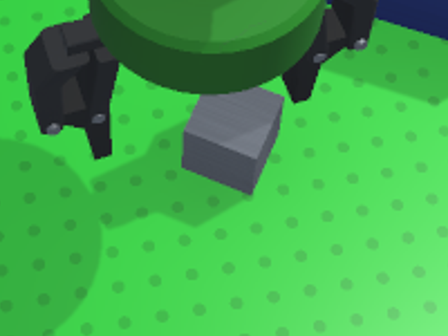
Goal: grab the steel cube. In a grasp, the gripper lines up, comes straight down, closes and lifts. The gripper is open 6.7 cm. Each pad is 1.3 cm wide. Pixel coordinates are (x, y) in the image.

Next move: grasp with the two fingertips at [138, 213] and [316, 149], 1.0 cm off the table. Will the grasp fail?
Yes.
